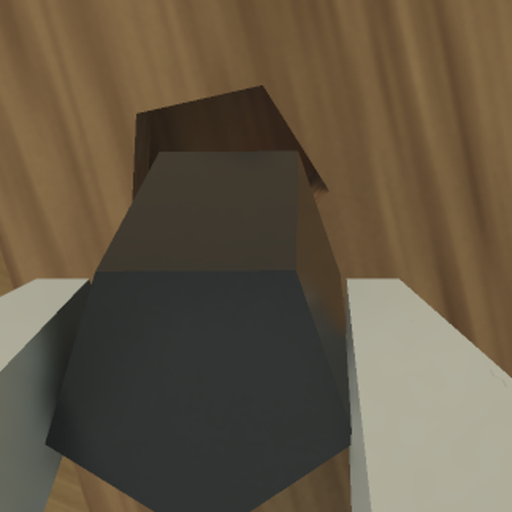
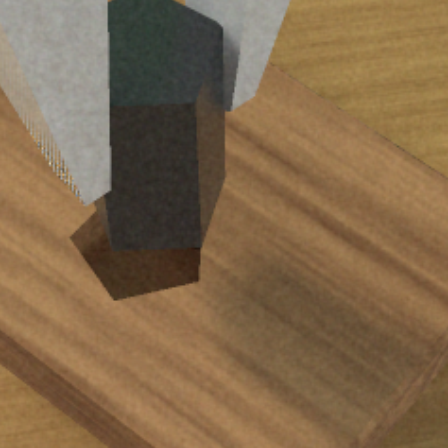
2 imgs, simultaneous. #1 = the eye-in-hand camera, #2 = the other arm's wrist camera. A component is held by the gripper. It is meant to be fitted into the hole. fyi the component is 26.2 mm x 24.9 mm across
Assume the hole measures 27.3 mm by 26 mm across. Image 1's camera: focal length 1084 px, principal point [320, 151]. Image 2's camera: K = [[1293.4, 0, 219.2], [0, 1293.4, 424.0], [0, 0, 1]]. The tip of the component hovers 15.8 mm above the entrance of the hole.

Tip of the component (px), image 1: [230, 241]
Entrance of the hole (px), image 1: [221, 182]
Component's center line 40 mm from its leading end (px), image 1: [199, 396]
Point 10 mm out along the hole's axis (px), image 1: [215, 207]
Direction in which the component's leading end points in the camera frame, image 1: [-0.02, -0.24, 0.97]
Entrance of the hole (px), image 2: [142, 241]
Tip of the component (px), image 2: [156, 198]
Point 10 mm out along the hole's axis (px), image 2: [140, 213]
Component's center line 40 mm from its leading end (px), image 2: [141, 49]
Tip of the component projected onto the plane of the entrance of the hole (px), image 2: [158, 243]
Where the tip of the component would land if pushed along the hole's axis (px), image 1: [238, 198]
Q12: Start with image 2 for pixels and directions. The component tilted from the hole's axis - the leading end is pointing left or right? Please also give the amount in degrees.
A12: Right, 1°
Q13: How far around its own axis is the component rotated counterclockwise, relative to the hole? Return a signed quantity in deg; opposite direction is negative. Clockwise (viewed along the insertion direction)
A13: -13
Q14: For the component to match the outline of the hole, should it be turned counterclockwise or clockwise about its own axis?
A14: Counterclockwise
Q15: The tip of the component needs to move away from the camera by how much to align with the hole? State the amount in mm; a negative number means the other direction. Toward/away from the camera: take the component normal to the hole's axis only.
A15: 0.7
